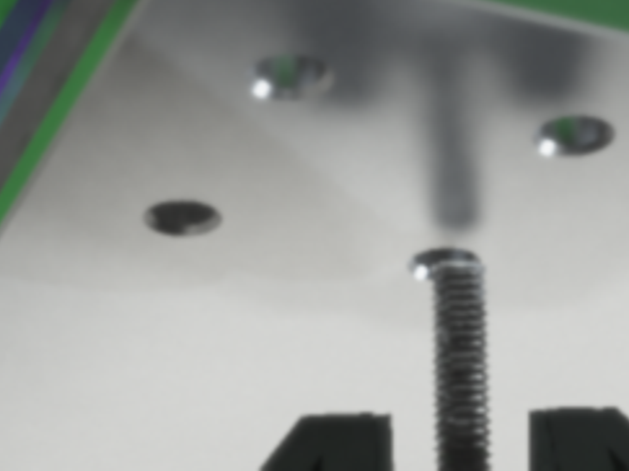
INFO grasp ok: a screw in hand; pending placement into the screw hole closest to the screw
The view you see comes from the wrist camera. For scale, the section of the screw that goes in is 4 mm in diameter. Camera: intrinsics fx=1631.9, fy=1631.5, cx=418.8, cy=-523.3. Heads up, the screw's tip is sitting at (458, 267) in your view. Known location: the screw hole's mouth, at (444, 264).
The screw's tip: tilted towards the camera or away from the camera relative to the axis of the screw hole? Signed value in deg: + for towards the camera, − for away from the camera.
12
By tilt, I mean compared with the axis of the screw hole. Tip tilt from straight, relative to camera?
12° toward the camera.
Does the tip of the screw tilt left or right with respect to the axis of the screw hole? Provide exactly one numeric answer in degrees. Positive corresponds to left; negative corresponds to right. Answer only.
-2
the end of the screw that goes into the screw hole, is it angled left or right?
right
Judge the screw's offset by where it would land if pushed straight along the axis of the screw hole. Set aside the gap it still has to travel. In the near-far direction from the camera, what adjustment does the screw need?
Move it farther from the camera.
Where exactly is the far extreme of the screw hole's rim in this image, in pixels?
(444, 278)
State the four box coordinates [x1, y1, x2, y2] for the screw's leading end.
[430, 260, 487, 273]
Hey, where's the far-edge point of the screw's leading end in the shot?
(459, 273)
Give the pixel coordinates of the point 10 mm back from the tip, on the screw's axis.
(462, 433)
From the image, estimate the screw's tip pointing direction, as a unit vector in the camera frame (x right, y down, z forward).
[-0.01, -0.79, 0.61]
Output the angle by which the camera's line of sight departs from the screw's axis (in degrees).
78 degrees
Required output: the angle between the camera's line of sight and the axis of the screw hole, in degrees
66 degrees
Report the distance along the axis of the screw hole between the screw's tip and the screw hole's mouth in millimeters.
2 mm
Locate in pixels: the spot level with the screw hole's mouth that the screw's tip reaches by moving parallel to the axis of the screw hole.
(457, 243)
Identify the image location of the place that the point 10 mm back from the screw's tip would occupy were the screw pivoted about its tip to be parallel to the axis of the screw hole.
(466, 424)
